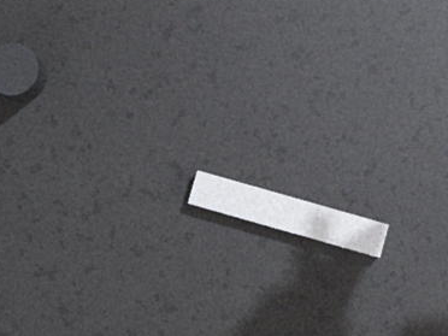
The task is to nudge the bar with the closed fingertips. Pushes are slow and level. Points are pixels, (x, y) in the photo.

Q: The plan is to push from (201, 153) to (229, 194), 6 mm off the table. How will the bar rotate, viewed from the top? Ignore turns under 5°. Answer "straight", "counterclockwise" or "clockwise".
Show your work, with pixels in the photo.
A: In the photo, it goes mostly down.
The center of mass is at (288, 214).
The push's line passes left of the center of mass.
Pushing down, left of the center of mass, turns it counterclockwise.
Answer: counterclockwise
